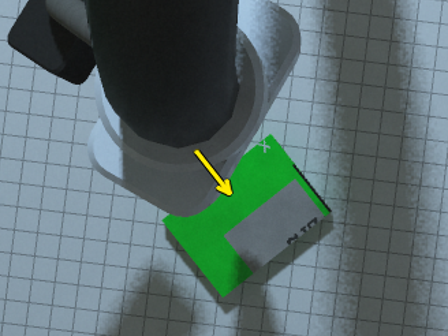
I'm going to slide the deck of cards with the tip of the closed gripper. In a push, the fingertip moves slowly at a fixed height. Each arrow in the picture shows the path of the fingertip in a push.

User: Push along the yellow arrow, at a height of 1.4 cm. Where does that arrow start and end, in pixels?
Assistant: From (196, 151) to (229, 193)

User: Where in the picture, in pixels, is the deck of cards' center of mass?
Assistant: (247, 214)

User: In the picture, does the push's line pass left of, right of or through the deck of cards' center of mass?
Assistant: Through it

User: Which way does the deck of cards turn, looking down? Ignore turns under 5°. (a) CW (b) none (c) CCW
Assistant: b
